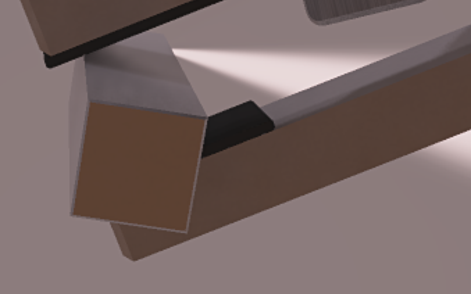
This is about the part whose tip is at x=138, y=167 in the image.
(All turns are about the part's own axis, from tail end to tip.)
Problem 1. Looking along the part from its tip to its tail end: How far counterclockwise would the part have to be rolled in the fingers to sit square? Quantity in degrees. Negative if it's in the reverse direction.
+30
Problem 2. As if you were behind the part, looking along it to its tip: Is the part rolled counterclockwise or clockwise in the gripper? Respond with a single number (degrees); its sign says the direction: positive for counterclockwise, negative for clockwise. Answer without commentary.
+30
